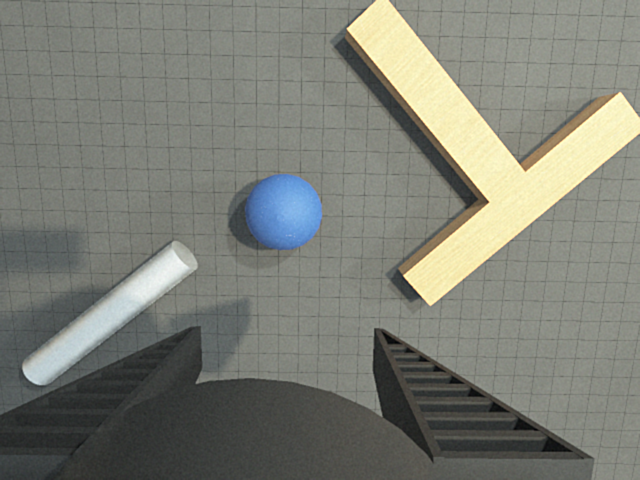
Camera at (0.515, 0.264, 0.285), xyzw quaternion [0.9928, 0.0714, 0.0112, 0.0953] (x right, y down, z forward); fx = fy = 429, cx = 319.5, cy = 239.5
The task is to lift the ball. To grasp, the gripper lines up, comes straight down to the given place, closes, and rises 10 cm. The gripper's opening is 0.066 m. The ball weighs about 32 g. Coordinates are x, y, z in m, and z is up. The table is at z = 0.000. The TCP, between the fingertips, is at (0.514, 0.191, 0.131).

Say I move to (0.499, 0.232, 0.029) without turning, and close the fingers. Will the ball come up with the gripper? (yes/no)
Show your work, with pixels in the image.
Open fingertips: (227, 205) and (337, 207)
Their height above the table: 0.029 m
Way in: clear.
The fingers overlap it by 0.018 m from their tips.
Width at the pads: 0.044 m
Once gripped, the pads press on it about 10° from head-on.
Weight: about 32 g
Center of mass: (283, 212), 0.004 m horizontally from the middle of where it's gripped
The pads can hold that.
Answer: yes

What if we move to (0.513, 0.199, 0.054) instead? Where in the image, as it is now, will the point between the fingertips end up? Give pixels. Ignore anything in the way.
(295, 274)

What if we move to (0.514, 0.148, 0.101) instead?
(279, 404)
